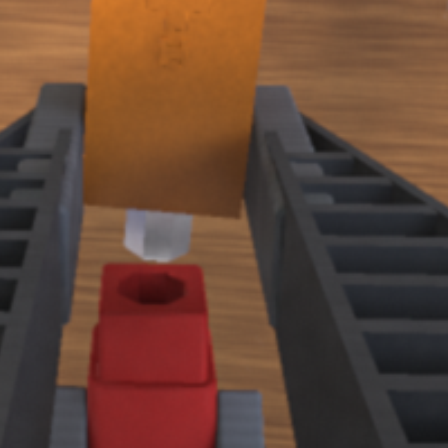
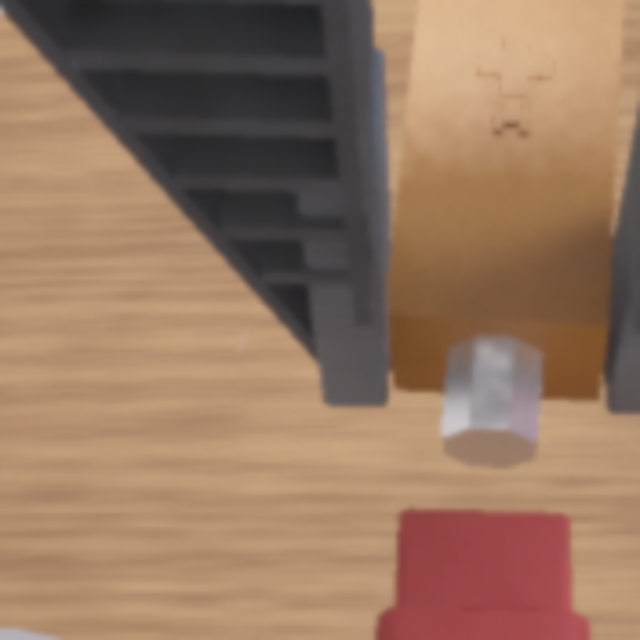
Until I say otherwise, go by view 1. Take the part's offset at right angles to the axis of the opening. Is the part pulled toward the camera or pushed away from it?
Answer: pulled
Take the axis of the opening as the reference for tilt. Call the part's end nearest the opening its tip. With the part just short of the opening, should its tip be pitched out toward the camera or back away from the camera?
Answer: Out toward the camera
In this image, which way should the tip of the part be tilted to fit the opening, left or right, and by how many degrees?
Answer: Right, 3.4 degrees
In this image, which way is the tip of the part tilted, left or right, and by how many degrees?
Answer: Left, 3.4 degrees
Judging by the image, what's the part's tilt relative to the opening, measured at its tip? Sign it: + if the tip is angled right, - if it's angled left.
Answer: -3.4°
